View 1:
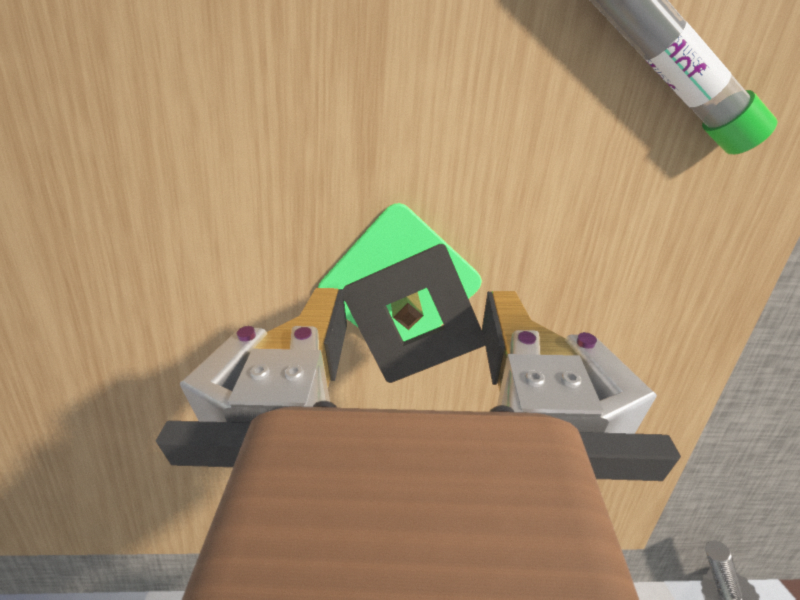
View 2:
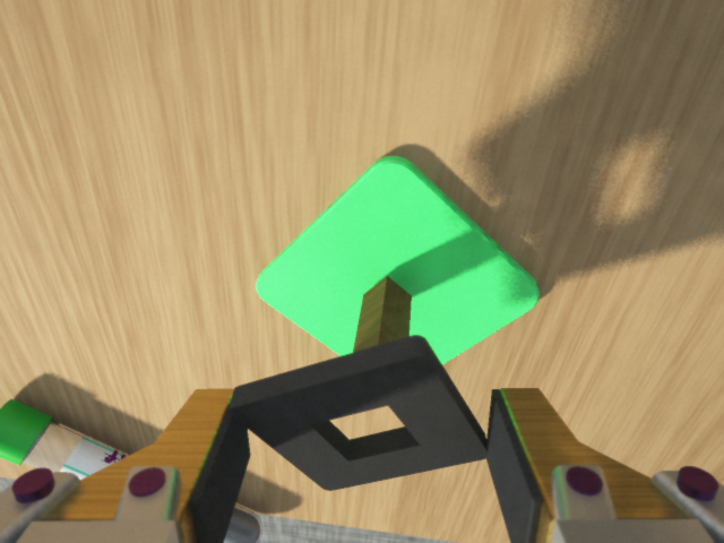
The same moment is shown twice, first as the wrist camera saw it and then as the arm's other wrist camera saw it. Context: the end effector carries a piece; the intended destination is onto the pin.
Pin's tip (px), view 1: [408, 319]
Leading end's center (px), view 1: [414, 313]
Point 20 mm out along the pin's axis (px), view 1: [414, 350]
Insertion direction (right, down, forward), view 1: [-0.06, -0.41, 0.91]
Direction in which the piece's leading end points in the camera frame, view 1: [0.04, -0.29, 0.96]
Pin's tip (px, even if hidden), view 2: [377, 373]
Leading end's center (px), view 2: [366, 413]
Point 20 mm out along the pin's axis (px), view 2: [365, 470]
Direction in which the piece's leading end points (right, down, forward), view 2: [0.00, -0.67, 0.74]
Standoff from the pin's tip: 5.5 mm
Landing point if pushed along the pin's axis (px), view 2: [369, 390]
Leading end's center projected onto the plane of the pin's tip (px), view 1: [413, 306]
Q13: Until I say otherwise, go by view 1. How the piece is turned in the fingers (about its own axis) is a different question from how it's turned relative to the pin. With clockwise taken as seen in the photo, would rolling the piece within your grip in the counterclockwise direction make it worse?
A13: Yes
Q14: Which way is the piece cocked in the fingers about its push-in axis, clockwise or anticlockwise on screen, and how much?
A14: anticlockwise, 24.9°
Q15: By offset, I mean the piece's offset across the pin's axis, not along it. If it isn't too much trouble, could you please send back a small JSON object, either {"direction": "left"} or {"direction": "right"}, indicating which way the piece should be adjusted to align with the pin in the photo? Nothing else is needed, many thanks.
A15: {"direction": "left"}
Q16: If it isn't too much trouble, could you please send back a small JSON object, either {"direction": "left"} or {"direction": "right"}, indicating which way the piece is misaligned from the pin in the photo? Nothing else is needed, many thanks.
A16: {"direction": "right"}
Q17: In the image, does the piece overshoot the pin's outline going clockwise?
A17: Yes.
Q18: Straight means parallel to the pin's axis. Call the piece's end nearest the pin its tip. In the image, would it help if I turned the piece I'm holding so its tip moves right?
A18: No
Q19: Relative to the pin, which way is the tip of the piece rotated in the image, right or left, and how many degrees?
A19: Right, 4.3 degrees
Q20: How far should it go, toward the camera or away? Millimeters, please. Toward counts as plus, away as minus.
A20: -4.4 mm
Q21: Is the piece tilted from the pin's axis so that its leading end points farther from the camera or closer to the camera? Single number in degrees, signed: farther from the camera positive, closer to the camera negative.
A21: 8.8
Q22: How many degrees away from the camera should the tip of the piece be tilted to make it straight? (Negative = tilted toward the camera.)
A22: -8.8°
